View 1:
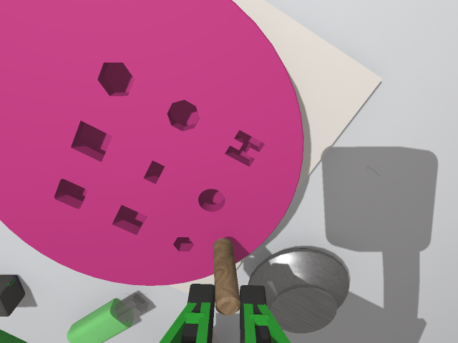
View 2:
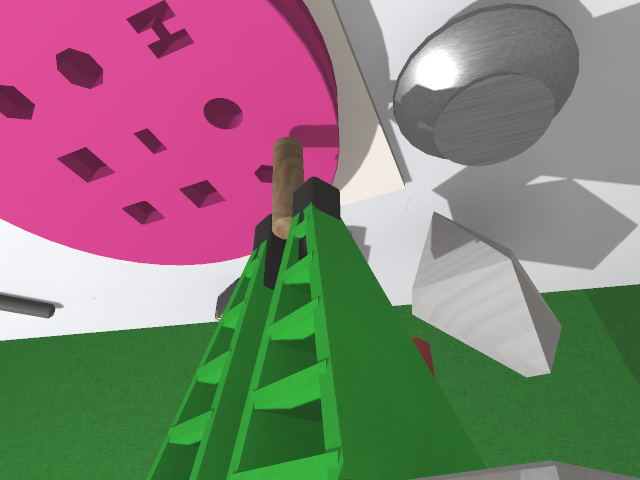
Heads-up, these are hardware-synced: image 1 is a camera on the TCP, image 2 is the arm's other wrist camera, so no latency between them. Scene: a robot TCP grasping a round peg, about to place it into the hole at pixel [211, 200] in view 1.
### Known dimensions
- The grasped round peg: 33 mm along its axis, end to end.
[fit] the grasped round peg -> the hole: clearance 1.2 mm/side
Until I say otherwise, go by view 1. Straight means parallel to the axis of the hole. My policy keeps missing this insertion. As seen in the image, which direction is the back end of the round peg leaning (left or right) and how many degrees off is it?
Right, 5 degrees
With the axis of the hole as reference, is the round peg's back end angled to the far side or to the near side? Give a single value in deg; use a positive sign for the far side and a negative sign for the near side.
-1
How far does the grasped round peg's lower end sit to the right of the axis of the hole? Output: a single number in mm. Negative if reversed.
6.2
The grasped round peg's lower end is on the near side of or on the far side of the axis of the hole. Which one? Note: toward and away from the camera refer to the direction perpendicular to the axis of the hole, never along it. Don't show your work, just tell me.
far side
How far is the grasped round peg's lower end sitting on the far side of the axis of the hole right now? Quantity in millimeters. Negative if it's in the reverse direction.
18.6
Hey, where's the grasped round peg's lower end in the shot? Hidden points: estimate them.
[222, 244]
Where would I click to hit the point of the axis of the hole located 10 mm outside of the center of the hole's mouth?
[209, 214]
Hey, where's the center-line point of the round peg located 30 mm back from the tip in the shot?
[227, 302]
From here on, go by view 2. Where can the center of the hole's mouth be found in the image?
[223, 114]
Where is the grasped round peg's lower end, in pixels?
[288, 146]
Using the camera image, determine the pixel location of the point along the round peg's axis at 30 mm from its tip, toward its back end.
[289, 223]
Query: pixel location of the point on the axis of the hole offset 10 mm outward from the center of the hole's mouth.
[218, 138]
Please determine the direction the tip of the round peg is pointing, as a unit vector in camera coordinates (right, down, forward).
[-0.06, -0.77, 0.63]
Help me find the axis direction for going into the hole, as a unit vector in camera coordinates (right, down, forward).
[0.00, -0.82, 0.58]
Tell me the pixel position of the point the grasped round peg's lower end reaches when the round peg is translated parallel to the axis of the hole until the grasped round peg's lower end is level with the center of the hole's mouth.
[288, 135]
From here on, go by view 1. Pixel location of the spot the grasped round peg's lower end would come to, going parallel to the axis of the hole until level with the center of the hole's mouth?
[223, 237]
